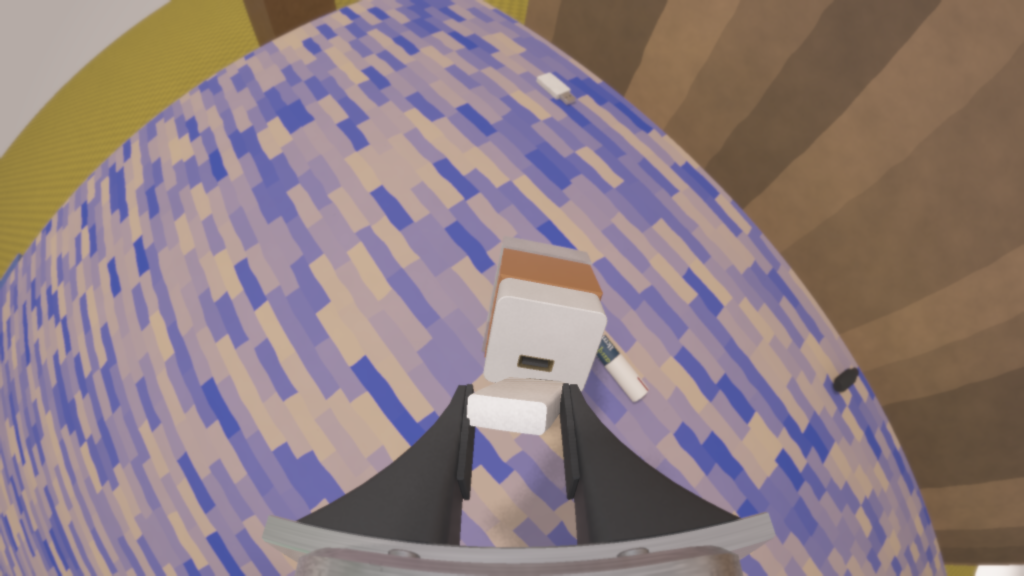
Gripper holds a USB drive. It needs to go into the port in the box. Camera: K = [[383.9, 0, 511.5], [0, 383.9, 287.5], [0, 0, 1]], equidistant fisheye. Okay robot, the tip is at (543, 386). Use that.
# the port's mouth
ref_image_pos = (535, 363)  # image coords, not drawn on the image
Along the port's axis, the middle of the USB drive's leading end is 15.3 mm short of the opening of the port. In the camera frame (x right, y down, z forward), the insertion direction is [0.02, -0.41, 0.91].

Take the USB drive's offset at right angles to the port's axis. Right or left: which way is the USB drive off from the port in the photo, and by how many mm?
Right, 2 mm
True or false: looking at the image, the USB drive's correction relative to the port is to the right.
False
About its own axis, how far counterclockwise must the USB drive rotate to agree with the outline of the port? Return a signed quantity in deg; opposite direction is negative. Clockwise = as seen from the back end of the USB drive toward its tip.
-12
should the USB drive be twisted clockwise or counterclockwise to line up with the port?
clockwise
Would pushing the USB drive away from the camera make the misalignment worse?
No
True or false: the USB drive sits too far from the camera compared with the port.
False
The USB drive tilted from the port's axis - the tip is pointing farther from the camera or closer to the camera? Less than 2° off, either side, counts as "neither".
farther
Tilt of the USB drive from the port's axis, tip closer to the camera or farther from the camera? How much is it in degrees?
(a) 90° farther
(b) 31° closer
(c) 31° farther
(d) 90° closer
c
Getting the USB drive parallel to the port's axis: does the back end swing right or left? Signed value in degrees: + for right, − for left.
12
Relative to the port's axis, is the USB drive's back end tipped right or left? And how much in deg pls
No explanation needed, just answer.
12° left
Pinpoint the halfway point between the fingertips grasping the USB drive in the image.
(517, 397)
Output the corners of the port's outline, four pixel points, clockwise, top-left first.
(520, 355), (553, 360), (550, 371), (517, 366)
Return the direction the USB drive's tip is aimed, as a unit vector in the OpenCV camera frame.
[0.27, 0.10, 0.96]
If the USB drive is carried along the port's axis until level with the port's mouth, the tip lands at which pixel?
(541, 359)
